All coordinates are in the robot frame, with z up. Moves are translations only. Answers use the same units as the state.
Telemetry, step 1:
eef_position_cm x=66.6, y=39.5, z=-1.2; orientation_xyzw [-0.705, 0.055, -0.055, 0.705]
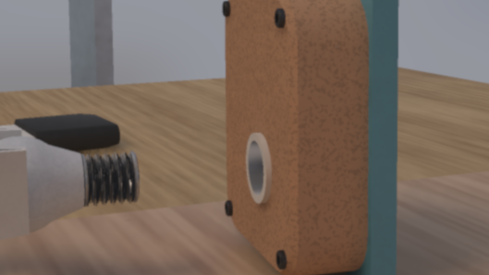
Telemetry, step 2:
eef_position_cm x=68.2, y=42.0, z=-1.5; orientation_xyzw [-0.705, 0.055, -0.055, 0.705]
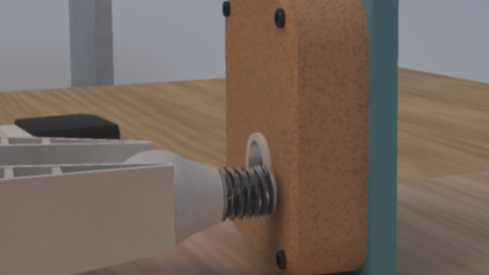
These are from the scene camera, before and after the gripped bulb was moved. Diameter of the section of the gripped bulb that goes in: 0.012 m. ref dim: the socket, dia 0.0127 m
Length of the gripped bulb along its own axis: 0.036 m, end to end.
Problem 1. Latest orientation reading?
[-0.705, 0.055, -0.055, 0.705]

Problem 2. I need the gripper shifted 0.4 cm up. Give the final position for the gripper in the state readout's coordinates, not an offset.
x=68.2, y=42.0, z=-1.1
